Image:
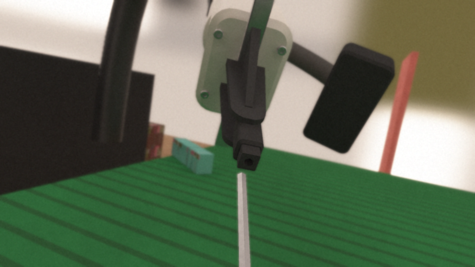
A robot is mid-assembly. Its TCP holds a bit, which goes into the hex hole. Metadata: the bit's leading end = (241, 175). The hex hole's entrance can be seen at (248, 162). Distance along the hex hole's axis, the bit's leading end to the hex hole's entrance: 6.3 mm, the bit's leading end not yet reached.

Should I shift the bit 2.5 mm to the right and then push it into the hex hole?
No. Swing the bit's back end 2.6° further from the camera, pivoting on its tip. Twist it 13.8° clockwise, as seen from its back end. Then make that move, and guide it straight in.
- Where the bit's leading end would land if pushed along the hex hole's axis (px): (241, 162)
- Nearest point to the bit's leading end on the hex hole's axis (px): (249, 175)
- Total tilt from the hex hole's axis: 2.7°
